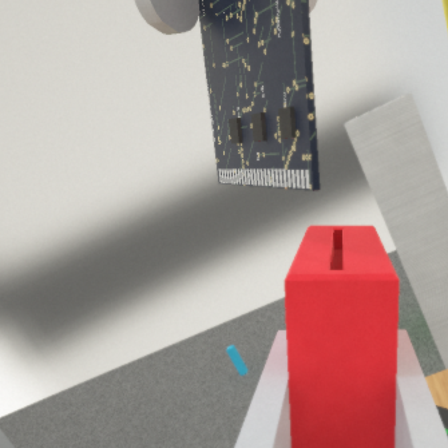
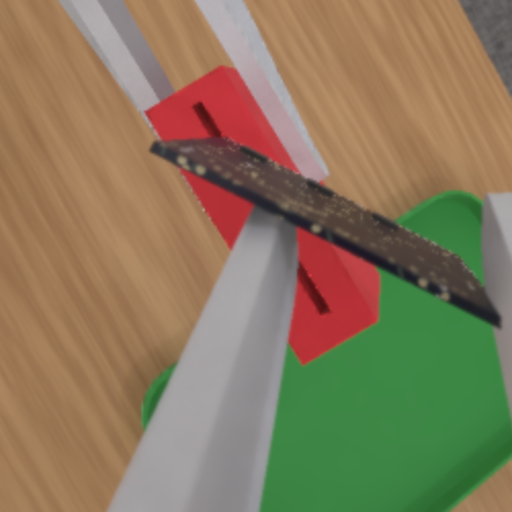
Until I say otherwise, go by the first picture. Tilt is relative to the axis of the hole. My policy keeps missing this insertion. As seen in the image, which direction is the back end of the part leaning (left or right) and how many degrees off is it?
Left, 2.4 degrees

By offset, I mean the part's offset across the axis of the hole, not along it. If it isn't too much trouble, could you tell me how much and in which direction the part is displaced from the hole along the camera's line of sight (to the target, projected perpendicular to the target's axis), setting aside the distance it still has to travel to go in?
7.8 mm away from the camera

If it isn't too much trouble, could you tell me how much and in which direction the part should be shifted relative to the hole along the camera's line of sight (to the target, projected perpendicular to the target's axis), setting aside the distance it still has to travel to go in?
7.8 mm toward the camera

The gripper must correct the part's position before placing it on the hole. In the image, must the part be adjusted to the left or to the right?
To the right

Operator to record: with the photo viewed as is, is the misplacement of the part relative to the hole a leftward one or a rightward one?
Leftward
